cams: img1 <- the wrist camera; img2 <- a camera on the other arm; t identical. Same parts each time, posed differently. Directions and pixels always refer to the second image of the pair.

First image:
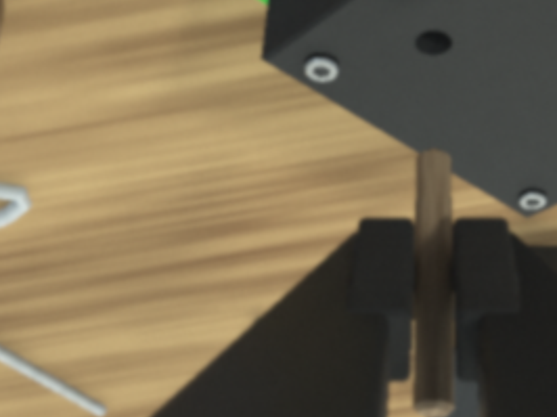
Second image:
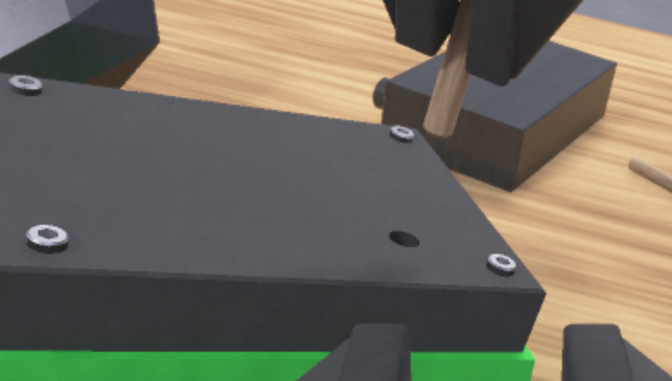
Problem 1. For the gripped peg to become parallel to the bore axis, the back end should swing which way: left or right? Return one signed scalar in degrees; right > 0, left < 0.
0.0

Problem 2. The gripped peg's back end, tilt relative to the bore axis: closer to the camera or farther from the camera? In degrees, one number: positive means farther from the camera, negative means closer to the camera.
0.0

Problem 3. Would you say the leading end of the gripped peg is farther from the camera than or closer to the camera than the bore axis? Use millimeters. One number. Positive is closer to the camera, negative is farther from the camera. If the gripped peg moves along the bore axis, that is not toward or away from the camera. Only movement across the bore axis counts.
0.0

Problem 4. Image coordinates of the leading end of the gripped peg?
(436, 133)

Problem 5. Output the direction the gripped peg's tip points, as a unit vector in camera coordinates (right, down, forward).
[-0.31, 0.81, 0.50]

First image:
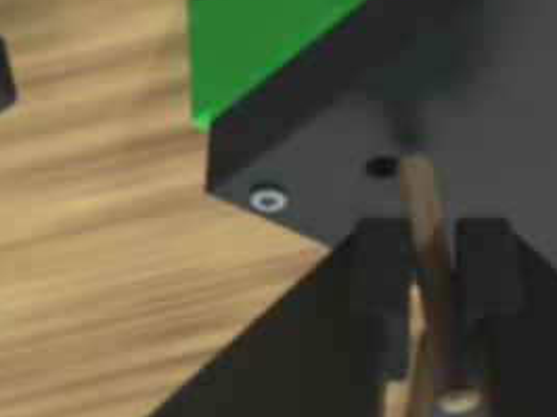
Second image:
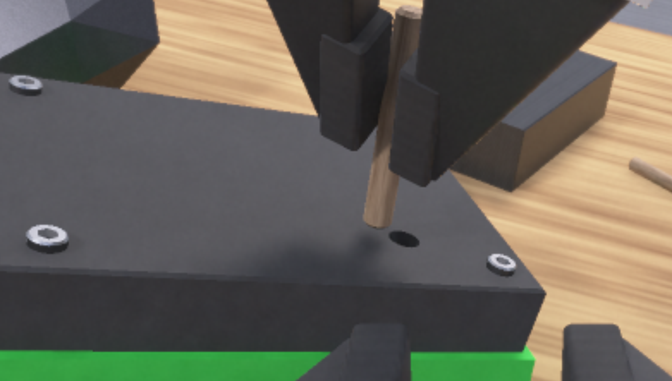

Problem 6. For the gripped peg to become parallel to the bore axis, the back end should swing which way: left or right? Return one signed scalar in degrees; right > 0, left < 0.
5.9

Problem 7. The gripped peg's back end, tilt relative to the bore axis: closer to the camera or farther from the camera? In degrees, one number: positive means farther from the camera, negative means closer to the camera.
-1.4

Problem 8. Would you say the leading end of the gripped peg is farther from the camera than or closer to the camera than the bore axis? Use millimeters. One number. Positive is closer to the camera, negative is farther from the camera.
2.1

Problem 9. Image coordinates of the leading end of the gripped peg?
(377, 224)

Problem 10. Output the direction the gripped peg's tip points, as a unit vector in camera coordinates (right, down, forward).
[-0.21, 0.82, 0.53]

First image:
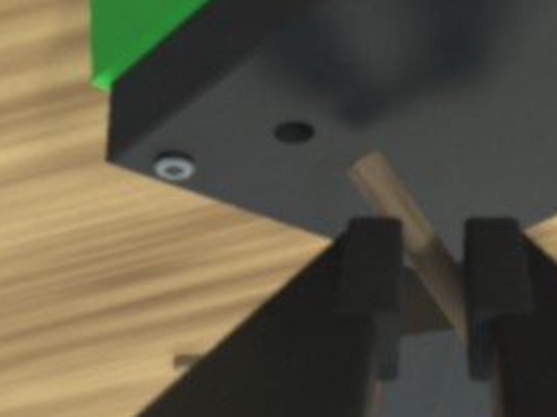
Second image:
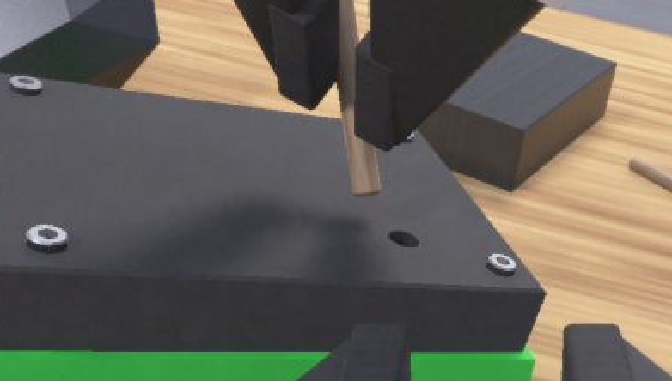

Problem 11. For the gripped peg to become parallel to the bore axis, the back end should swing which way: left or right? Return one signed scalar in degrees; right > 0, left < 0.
24.3

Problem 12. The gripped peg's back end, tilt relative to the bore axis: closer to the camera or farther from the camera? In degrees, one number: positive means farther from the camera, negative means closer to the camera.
21.2

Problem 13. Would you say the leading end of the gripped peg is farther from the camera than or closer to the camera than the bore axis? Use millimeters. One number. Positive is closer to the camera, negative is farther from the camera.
-2.4

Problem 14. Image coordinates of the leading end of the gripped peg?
(367, 195)

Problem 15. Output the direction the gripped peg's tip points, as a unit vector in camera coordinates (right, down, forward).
[0.12, 0.97, 0.20]

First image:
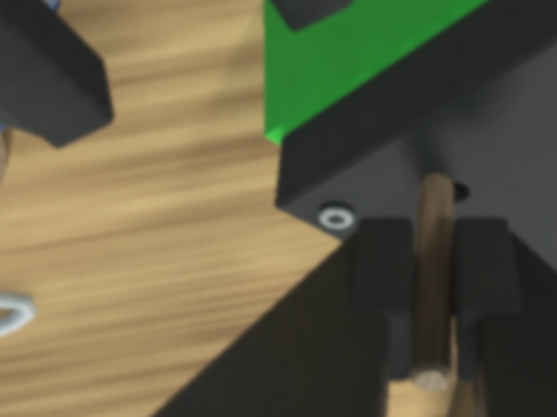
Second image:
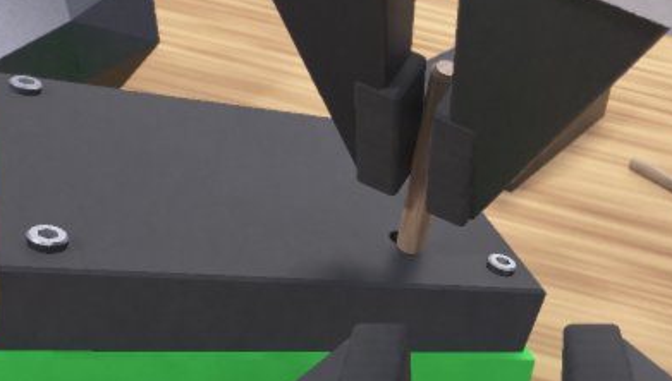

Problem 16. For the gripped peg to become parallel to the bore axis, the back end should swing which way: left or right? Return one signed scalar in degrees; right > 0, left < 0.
3.8

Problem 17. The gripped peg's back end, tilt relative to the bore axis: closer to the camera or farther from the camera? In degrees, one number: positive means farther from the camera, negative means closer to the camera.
-18.1

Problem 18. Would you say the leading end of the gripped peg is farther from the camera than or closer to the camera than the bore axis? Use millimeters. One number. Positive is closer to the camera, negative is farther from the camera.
2.9

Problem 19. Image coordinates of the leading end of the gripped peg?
(410, 246)

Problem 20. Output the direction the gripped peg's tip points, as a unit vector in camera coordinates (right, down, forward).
[-0.21, 0.63, 0.75]

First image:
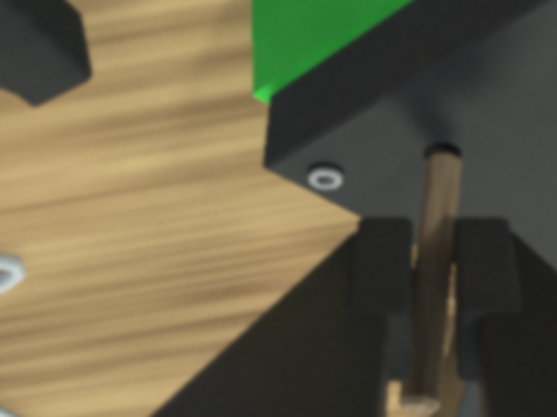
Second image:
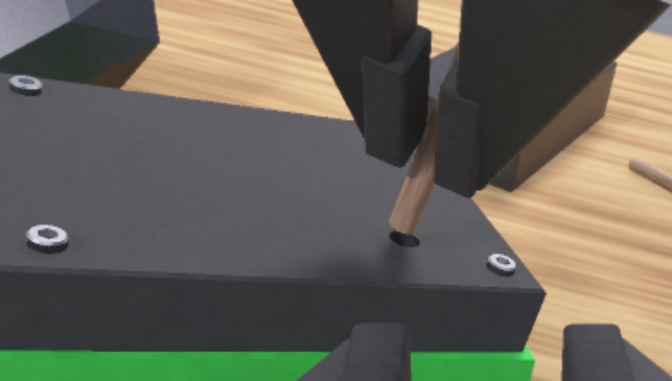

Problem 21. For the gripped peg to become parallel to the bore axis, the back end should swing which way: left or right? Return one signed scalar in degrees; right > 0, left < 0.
-4.1

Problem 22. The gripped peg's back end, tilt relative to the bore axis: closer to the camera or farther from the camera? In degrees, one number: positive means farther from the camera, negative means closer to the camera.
-4.5

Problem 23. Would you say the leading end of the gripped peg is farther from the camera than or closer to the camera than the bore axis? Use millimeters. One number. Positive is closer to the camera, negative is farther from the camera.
2.0

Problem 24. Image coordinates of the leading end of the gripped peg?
(401, 228)

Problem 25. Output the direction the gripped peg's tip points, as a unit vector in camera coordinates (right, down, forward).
[-0.37, 0.74, 0.56]
